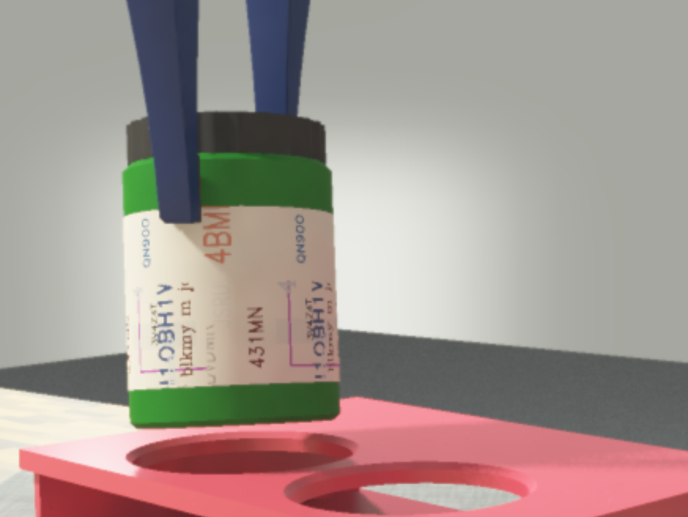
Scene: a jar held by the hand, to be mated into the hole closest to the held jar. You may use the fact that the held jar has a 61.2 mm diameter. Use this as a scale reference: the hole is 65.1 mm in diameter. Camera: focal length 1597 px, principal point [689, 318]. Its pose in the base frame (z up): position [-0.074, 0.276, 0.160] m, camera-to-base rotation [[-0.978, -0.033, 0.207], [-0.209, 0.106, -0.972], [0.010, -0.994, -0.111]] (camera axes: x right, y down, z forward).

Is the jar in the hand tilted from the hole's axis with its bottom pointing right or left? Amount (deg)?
1° right

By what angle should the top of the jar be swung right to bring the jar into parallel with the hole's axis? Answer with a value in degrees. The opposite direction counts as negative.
1

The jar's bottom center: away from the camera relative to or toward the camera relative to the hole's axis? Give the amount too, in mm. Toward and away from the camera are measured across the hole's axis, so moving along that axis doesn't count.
Unclear from this view: somewhere between 12.0 mm toward and 0.0 mm. I'd look again from closer, or from another side.

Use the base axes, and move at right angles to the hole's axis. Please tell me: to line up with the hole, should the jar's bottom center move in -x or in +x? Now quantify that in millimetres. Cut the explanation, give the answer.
0.5 mm +x

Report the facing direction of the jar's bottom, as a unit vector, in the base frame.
[-0.08, 0.14, -0.99]

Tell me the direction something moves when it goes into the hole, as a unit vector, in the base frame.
[0.00, 0.00, -1.00]

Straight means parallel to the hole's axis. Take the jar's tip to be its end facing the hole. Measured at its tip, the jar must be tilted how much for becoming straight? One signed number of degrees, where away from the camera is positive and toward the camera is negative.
+9°

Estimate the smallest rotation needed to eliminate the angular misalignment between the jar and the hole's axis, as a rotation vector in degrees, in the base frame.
[-8, -5, 0]

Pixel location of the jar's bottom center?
[237, 424]

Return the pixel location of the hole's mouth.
[244, 451]

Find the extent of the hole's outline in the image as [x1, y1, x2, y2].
[132, 431, 353, 473]

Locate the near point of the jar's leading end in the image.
[236, 426]

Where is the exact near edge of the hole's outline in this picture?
[245, 472]

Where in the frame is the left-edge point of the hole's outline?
[132, 455]

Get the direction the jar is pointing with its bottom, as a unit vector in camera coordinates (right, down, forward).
[0.04, 1.00, -0.04]

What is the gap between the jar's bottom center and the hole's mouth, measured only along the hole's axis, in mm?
9.1

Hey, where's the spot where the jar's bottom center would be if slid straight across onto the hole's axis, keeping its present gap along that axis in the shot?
[244, 421]
